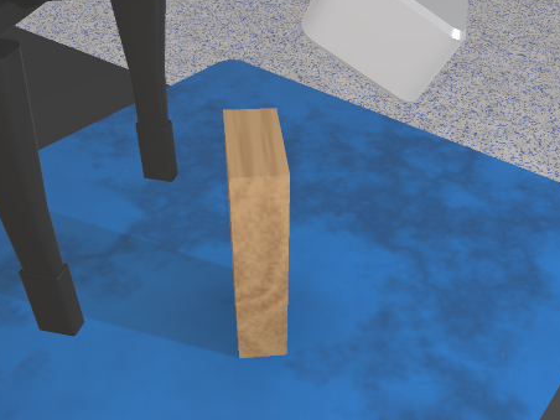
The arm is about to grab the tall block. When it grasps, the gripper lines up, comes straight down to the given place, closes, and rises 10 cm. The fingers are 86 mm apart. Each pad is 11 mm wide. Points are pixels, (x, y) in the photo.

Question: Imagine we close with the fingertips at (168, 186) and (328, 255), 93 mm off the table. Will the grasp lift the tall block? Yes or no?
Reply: No
